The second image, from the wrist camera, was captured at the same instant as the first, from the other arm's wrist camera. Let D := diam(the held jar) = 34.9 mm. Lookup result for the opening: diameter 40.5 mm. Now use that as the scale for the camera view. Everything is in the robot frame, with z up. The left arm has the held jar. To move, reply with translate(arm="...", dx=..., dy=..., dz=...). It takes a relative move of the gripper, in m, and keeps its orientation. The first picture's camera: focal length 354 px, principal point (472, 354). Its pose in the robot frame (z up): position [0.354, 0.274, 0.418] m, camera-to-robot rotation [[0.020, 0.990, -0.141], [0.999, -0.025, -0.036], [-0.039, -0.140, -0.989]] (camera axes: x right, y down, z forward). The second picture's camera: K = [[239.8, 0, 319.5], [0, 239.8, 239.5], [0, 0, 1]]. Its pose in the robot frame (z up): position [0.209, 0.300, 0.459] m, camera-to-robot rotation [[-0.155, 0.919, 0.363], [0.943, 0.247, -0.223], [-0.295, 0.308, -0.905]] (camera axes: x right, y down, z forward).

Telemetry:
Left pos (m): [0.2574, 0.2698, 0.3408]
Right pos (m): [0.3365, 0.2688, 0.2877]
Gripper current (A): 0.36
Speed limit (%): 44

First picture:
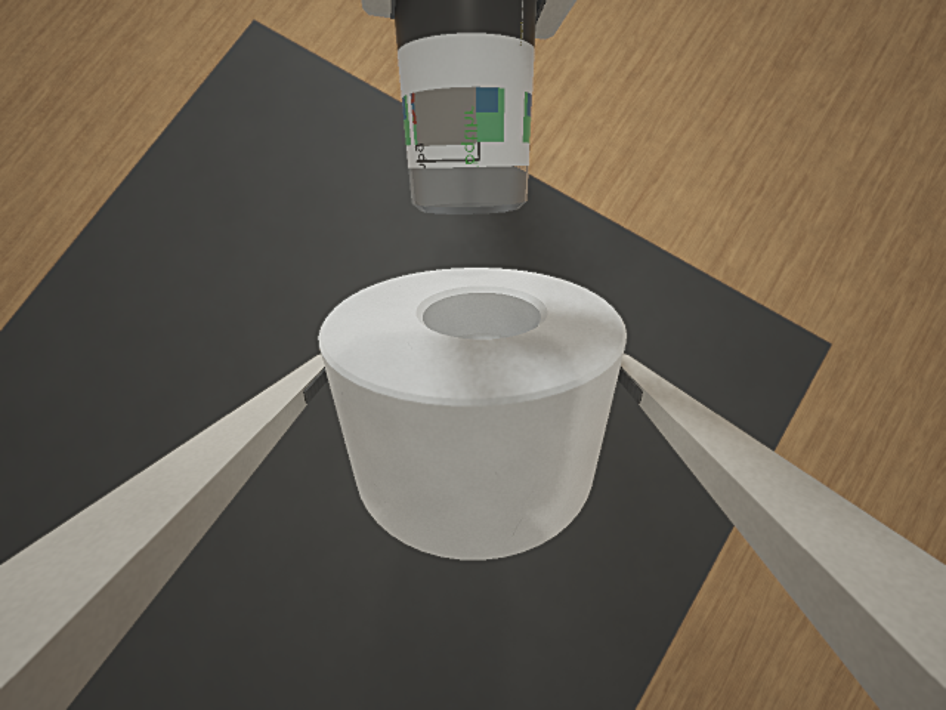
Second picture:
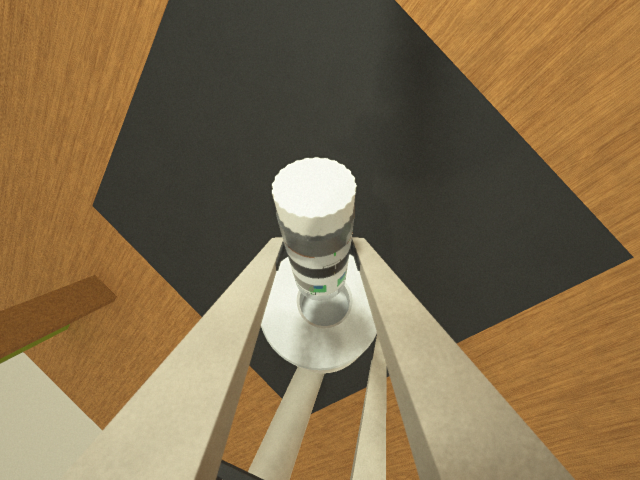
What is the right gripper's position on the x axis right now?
0.3365
